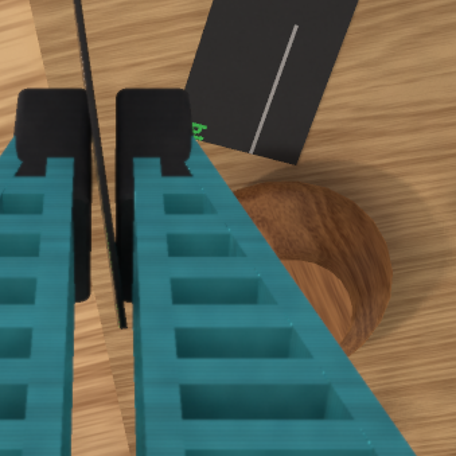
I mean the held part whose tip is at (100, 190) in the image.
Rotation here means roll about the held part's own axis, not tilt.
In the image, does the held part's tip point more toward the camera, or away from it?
Away
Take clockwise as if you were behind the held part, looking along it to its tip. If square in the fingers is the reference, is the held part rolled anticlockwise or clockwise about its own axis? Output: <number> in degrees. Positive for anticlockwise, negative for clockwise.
8
